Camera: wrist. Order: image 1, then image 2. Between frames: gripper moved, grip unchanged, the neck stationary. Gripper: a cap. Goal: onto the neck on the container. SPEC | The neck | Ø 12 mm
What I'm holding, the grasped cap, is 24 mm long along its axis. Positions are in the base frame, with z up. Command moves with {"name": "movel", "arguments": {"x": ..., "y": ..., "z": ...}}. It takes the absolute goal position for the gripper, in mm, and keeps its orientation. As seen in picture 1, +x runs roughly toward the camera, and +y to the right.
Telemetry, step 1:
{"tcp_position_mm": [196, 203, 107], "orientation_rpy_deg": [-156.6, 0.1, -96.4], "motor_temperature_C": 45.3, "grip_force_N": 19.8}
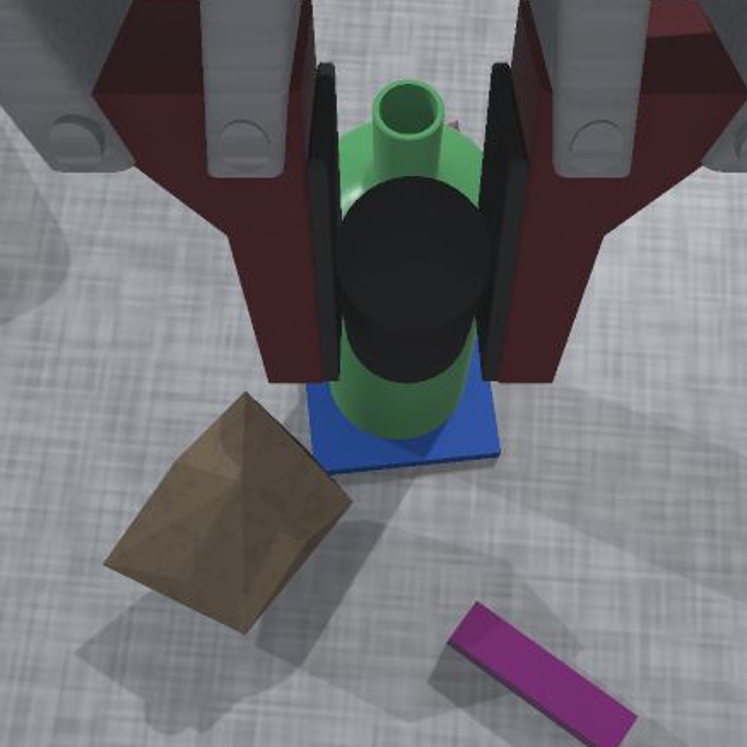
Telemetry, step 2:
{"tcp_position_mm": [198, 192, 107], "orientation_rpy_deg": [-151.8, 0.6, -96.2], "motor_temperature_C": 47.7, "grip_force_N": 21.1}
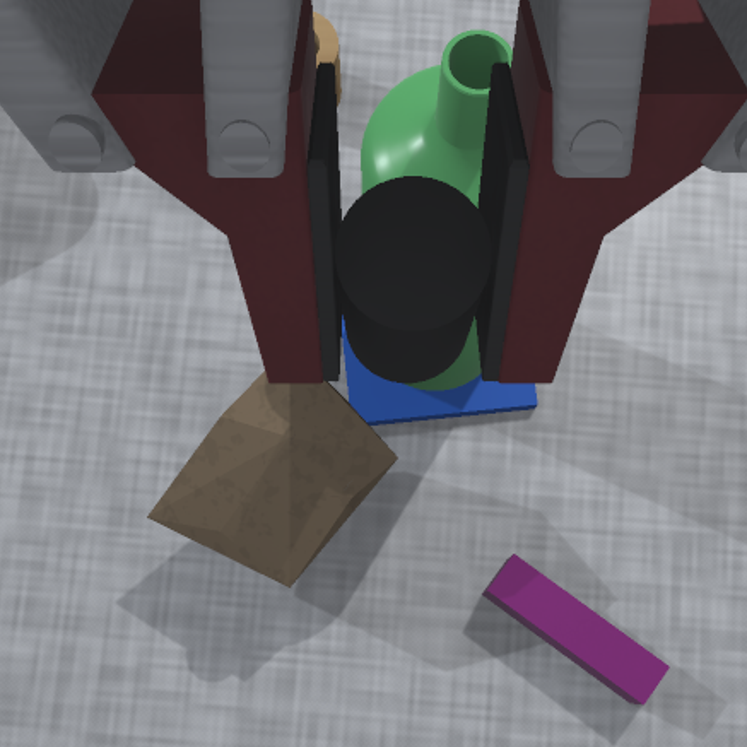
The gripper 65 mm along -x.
{"name": "movel", "arguments": {"x": 133, "y": 192, "z": 107}}
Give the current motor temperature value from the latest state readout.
47.7 C
